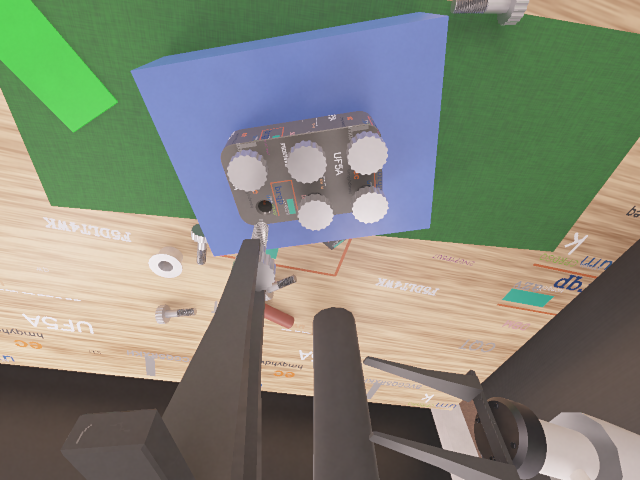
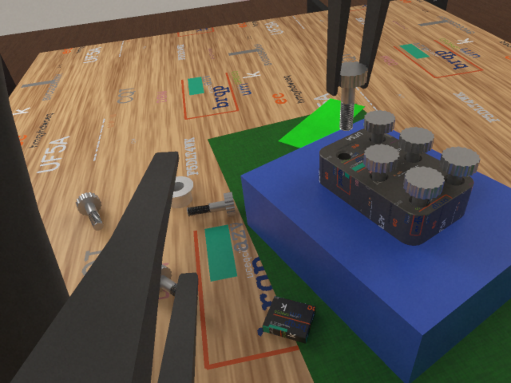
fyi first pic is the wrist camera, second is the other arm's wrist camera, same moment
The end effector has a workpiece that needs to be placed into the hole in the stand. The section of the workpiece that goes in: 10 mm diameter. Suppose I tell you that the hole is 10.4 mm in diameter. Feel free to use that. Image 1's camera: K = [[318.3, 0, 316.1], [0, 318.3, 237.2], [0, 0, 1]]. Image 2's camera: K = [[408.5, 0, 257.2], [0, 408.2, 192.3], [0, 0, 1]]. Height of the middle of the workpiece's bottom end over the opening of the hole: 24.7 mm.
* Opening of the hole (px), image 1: [265, 207]
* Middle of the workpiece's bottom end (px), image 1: [261, 227]
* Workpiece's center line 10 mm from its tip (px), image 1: [259, 236]
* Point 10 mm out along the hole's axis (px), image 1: [263, 215]
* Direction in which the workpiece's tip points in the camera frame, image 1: [-0.04, -0.60, 0.80]
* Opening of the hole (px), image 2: [344, 155]
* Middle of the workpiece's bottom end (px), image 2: [346, 127]
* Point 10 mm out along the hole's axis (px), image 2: [345, 144]
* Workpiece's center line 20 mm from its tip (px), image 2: [347, 103]
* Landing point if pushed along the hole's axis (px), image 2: [344, 155]
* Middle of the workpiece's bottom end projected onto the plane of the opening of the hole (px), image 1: [265, 207]
